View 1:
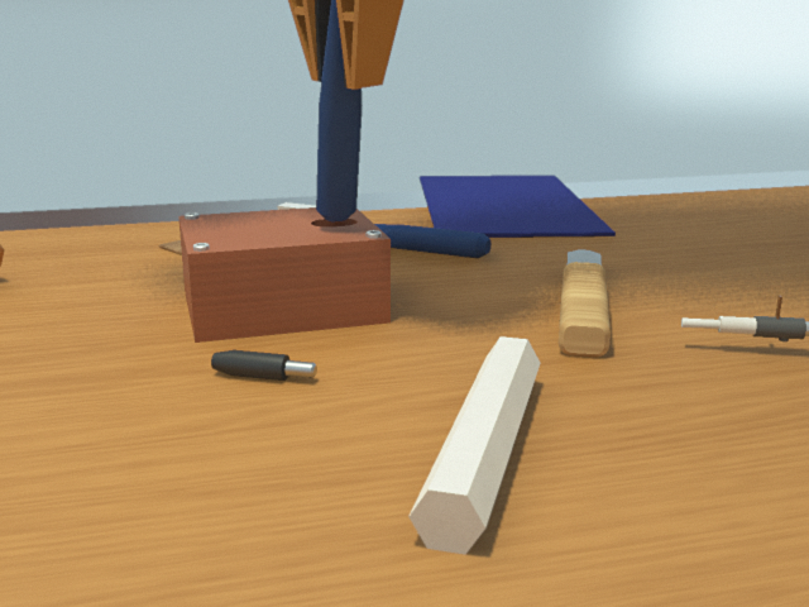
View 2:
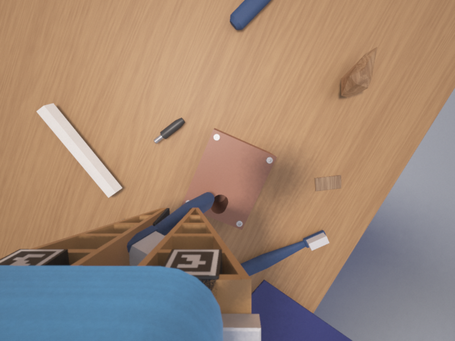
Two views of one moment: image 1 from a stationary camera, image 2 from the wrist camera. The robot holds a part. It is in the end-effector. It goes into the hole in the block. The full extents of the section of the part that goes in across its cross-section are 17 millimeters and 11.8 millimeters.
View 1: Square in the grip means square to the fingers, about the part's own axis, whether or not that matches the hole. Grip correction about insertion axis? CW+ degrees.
-24°
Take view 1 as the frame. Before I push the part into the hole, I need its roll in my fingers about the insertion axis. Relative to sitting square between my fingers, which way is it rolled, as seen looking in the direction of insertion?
Clockwise
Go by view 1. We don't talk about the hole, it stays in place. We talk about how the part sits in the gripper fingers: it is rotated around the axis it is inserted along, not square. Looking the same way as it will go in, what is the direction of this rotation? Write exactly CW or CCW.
CW
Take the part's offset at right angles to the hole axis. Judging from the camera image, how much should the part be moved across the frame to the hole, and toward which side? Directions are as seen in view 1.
0.9 mm toward the left
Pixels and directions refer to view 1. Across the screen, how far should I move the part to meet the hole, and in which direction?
0.9 mm to the left
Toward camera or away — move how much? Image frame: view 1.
11.7 mm away from the camera.
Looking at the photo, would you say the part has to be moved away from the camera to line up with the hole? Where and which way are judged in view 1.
Yes
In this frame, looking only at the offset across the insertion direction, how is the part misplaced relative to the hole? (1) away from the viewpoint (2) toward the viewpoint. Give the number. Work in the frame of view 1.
2
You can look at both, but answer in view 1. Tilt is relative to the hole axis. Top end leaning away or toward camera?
toward
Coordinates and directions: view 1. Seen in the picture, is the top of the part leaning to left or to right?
right
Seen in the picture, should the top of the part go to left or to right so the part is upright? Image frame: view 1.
left
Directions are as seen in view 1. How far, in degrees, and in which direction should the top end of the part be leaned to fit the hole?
3° to the left
